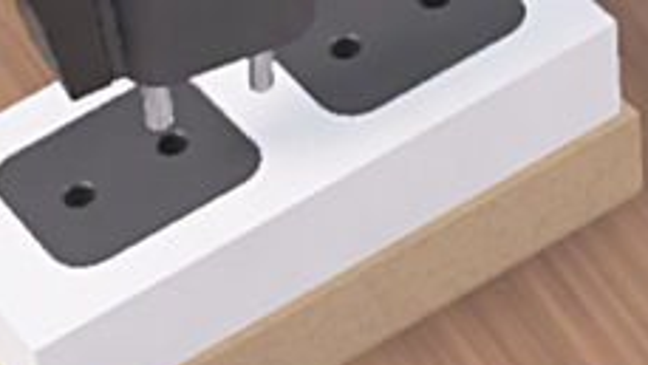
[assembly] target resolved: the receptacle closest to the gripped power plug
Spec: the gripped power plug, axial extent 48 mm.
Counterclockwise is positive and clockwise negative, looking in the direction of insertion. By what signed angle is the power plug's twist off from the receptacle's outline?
-7.3°
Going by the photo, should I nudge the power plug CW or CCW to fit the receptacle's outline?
Nudge it 7.3° CCW.
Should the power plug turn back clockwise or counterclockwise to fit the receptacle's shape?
counterclockwise
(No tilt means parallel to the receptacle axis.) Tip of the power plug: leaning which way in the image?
Left
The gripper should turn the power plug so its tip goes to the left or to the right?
So the tip goes to the right.
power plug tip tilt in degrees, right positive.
-5.3
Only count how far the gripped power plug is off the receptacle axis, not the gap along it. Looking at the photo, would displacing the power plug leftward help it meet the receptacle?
Yes
